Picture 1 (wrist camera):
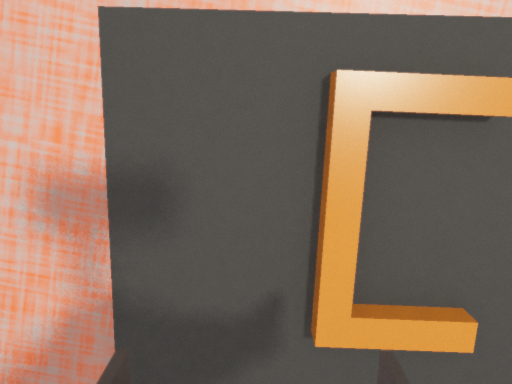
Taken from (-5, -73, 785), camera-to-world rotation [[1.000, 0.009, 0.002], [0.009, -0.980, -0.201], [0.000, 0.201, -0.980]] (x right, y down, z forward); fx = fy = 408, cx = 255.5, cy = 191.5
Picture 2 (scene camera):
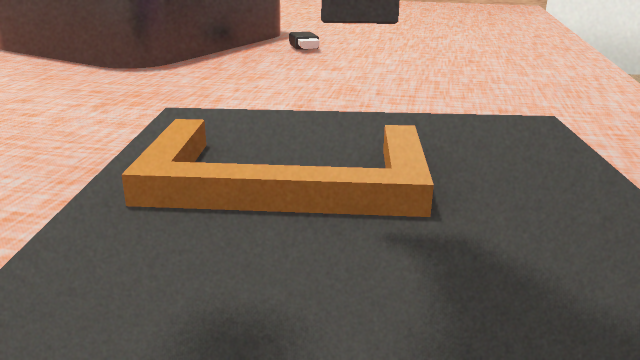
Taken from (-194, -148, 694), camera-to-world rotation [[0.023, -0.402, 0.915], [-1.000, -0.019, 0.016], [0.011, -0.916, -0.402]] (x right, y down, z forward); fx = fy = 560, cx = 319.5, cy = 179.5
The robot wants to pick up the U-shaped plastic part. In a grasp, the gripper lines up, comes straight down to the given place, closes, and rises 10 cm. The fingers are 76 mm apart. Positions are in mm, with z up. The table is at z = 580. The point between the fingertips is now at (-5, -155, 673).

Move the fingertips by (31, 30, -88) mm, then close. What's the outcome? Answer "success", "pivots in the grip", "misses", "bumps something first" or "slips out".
success

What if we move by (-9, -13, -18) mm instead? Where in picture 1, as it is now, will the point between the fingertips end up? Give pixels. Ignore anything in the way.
(230, 377)
